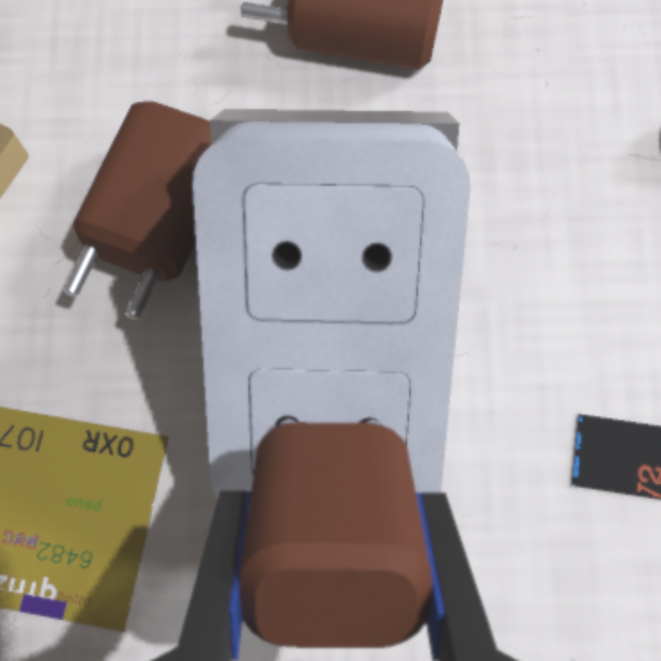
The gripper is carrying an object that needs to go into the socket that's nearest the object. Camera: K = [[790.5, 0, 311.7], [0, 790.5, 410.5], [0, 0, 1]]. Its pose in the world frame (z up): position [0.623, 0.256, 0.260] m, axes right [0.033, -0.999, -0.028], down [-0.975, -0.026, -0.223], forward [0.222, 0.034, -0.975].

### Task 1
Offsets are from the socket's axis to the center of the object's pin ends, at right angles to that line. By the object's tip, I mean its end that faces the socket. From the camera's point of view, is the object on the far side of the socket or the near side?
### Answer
The near side
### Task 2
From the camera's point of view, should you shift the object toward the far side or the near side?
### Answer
The far side
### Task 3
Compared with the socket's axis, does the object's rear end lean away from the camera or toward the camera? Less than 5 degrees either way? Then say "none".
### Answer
none
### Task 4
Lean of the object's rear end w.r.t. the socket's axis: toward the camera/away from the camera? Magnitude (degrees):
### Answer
away, 2 degrees
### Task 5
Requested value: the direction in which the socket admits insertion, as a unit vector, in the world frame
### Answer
[0.64, 0.00, -0.77]
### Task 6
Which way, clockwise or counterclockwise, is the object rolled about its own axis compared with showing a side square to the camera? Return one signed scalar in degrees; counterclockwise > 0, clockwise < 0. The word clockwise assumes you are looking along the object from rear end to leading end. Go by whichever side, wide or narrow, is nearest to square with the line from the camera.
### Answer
-2
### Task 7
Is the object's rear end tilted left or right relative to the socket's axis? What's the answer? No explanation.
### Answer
right
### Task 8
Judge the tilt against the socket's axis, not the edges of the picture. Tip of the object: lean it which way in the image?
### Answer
Right
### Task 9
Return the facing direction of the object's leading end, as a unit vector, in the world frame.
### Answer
[0.66, 0.04, -0.75]
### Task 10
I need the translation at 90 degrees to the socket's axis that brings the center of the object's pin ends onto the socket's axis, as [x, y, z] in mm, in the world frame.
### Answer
[-2.2, 0.6, -1.8]
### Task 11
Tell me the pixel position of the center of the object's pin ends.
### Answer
(330, 426)
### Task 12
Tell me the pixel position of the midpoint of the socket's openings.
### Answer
(328, 428)
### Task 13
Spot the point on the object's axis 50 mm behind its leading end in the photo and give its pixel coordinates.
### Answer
(334, 571)
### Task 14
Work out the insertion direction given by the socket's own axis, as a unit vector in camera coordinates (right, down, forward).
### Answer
[0.04, -0.45, 0.89]
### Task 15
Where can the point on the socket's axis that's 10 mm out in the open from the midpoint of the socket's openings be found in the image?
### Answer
(327, 449)
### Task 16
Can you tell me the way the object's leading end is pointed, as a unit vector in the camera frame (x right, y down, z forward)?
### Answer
[0.01, -0.48, 0.88]
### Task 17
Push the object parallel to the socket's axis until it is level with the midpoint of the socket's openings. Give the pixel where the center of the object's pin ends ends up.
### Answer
(331, 417)
